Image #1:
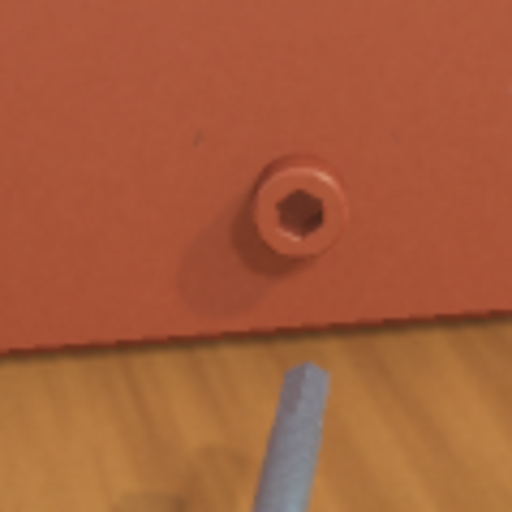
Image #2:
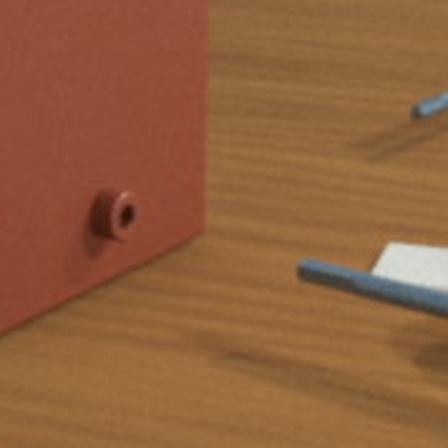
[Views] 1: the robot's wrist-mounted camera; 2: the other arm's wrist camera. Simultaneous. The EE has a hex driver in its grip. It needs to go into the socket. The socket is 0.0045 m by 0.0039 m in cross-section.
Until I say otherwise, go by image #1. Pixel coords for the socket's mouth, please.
[299, 215]
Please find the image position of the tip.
[307, 383]
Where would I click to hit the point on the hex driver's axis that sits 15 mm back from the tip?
[289, 465]
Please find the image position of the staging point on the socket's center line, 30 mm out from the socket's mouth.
[303, 343]
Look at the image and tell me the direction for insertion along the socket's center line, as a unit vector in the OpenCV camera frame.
[0.07, -0.46, 0.88]
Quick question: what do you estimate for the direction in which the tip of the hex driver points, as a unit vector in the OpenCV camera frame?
[0.17, -0.46, 0.87]
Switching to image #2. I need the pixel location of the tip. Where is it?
[302, 269]
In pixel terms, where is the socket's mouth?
[127, 217]
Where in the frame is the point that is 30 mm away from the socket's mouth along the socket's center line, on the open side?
[292, 251]
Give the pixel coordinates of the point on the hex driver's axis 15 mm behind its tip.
[389, 291]
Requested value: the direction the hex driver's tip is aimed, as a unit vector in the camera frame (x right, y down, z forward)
[-0.79, -0.24, 0.57]
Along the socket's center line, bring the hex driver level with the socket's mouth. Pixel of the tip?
[127, 232]
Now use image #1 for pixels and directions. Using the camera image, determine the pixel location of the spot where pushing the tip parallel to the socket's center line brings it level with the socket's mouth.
[302, 243]
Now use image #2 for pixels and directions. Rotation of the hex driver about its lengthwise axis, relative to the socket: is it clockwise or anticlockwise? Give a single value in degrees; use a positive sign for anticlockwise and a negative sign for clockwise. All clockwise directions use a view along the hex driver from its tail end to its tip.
-7
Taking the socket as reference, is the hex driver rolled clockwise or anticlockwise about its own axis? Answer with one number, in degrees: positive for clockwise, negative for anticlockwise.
7
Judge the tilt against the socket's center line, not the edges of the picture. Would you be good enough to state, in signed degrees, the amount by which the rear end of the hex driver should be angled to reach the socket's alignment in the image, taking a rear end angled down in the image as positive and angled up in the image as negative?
-2°
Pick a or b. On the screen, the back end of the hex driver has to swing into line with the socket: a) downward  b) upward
b
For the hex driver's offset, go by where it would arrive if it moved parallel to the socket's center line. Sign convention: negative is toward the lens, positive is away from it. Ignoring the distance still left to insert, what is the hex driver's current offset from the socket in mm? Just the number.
1
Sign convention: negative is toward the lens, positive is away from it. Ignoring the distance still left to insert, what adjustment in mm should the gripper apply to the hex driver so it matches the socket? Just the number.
-1
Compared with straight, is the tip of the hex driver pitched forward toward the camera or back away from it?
The tip is pitched back away from the camera.
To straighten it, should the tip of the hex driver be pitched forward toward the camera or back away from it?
The tip should be pitched forward toward the camera.
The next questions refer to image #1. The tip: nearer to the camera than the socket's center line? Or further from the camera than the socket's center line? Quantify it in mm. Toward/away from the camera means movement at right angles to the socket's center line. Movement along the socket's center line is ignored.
2 mm further
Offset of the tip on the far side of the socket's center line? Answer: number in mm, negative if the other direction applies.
2
